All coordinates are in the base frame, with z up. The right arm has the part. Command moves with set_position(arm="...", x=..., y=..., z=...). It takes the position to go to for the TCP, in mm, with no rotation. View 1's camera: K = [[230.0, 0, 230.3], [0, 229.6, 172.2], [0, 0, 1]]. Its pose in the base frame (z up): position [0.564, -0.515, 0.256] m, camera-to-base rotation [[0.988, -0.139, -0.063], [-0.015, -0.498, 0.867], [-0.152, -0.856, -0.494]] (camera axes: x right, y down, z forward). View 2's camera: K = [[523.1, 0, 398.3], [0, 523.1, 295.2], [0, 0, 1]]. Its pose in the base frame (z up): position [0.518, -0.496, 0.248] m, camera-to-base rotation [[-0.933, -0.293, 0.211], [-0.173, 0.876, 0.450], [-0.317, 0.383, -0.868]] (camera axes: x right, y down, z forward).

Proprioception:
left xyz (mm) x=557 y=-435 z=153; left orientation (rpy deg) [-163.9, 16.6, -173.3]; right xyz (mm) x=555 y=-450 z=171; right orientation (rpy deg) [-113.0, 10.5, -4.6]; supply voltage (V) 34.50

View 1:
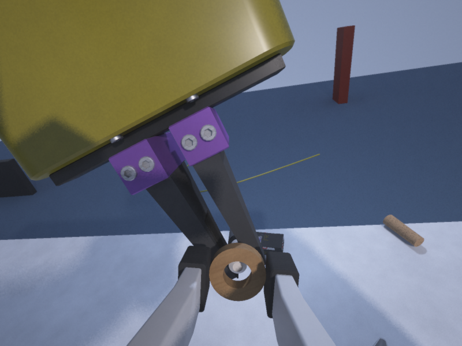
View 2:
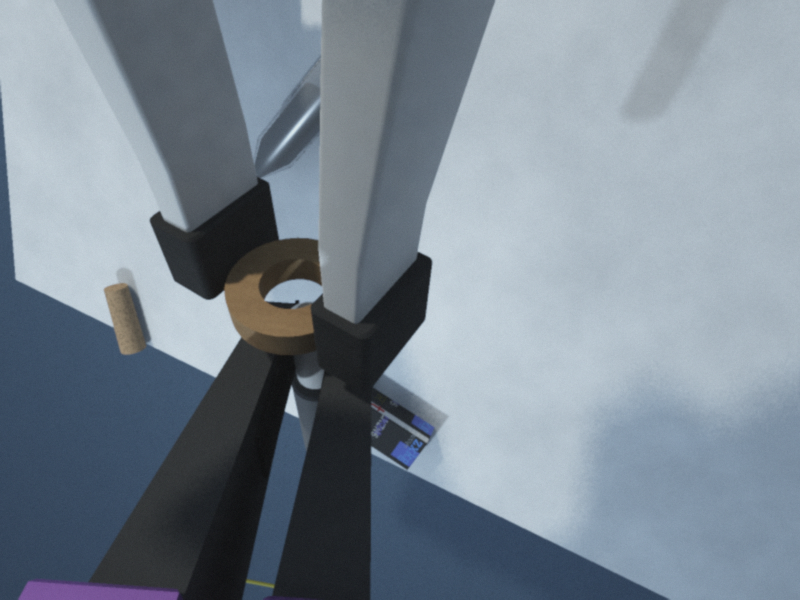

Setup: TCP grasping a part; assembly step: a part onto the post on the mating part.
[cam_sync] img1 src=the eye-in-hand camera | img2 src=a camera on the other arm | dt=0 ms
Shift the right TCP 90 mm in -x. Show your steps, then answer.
Now at x=555 y=-450 z=171
Move by x=-90 y=0 z=0
x: 555 - 90 = 465
y: -450 + 0 = -450
z: 171 + 0 = 171
So: set_position(arm="right", x=465, y=-450, z=171)
